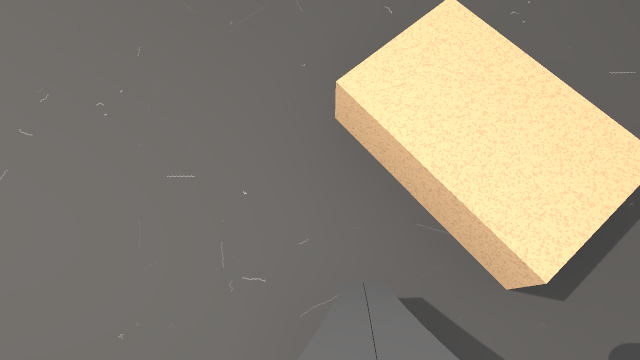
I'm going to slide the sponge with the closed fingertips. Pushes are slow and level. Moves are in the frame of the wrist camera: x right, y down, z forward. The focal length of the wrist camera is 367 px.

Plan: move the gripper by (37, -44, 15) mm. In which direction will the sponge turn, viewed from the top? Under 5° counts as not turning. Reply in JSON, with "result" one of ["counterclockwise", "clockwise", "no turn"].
{"result": "no turn"}

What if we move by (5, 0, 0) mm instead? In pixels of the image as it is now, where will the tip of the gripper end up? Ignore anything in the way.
(377, 290)

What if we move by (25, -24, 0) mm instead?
(443, 211)
